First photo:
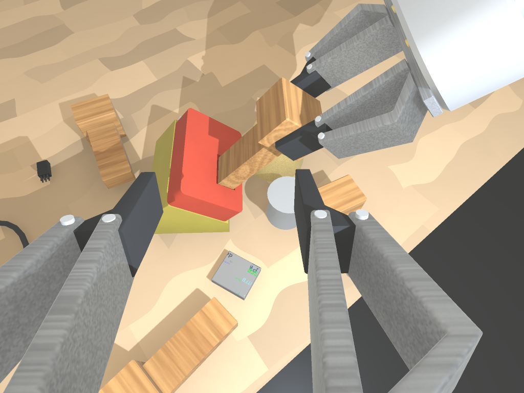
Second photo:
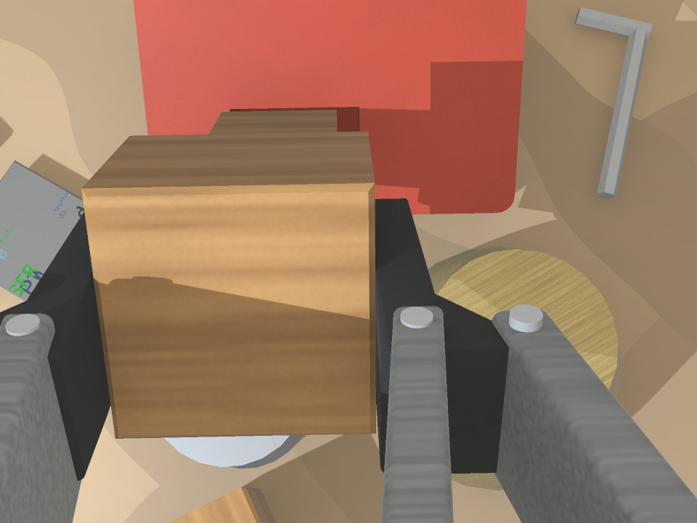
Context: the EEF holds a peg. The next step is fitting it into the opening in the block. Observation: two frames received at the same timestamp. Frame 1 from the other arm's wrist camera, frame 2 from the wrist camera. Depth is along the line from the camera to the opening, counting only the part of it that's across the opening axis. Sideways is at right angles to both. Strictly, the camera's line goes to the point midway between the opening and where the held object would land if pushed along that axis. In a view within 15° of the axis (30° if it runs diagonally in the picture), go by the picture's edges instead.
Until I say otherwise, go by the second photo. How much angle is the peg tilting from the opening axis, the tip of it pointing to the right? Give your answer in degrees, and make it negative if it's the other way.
0
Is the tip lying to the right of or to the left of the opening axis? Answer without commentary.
left
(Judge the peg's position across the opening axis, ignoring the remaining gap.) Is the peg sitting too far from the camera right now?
No
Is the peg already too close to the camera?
Yes
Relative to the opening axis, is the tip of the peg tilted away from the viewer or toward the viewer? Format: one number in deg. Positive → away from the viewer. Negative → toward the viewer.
+1
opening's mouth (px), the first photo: (226, 172)
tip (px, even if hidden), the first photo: (225, 173)
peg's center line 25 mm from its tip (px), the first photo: (239, 162)
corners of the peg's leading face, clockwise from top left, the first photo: (219, 159), (232, 164), (232, 188), (218, 183)
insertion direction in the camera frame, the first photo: [-0.65, 0.41, 0.65]
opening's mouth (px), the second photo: (296, 147)
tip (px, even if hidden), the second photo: (280, 142)
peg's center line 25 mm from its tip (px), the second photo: (274, 167)
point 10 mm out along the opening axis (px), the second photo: (294, 157)
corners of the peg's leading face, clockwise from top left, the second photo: (225, 114), (333, 112), (334, 170), (229, 171)
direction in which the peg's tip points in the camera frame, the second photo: [-0.01, -0.37, 0.93]
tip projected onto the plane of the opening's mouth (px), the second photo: (281, 140)
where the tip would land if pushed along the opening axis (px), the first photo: (224, 174)
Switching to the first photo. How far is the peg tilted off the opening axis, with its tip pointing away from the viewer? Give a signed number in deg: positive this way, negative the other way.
+1
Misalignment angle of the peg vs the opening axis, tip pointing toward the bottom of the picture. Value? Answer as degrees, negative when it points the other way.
+1
